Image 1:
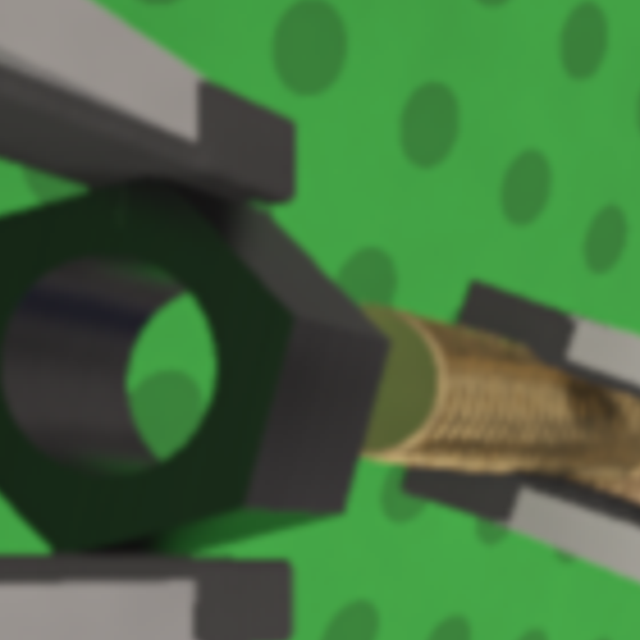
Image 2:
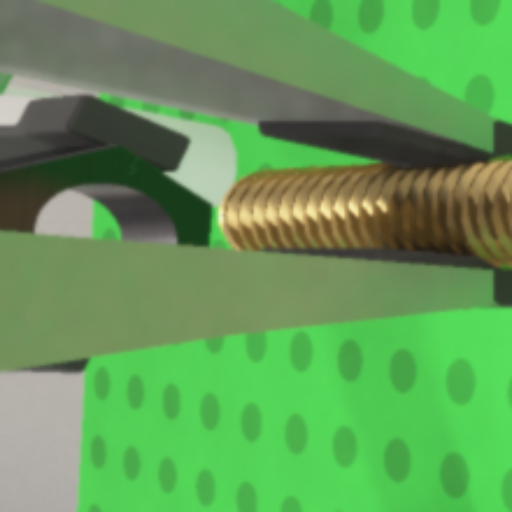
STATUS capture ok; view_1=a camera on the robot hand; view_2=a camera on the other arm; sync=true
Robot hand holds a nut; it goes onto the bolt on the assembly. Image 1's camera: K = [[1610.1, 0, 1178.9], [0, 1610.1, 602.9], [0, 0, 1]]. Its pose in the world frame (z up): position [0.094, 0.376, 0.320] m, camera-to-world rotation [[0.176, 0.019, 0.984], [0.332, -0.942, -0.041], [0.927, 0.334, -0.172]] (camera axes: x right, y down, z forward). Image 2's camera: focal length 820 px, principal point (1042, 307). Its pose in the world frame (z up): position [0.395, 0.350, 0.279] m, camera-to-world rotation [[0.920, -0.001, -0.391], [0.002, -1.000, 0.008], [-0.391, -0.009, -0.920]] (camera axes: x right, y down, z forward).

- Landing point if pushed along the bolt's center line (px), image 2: (244, 231)
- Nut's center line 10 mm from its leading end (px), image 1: (140, 371)
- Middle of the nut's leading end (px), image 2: (110, 235)
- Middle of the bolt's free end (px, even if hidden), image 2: (278, 221)
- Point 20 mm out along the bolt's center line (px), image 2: (184, 224)
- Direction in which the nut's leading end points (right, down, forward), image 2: [0.97, 0.00, -0.26]
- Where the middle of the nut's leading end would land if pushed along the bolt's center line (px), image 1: (401, 414)
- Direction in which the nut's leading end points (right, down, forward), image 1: [0.04, -0.02, 1.00]
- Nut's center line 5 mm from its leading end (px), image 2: (89, 236)
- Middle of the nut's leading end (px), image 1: (224, 385)
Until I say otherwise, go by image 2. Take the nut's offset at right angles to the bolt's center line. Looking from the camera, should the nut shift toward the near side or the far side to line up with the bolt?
Far side
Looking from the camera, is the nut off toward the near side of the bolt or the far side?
Near side
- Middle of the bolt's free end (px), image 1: (368, 380)
